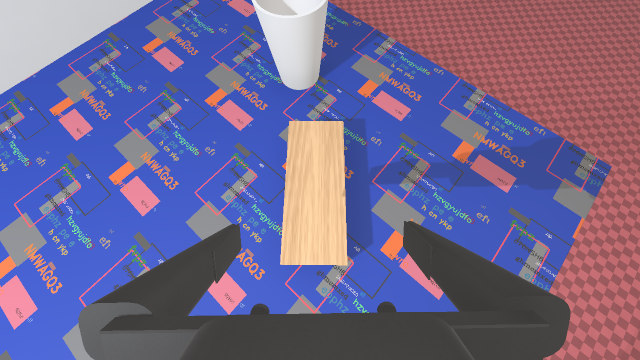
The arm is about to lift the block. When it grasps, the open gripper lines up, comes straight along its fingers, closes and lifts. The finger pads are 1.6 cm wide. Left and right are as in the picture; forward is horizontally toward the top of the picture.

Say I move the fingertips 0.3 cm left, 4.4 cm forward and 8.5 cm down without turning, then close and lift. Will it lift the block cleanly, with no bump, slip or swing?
No.

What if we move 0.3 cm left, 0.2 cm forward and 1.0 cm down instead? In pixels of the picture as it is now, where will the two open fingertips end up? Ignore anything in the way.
(242, 234) and (393, 232)

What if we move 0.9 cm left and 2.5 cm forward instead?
(230, 196) and (383, 193)
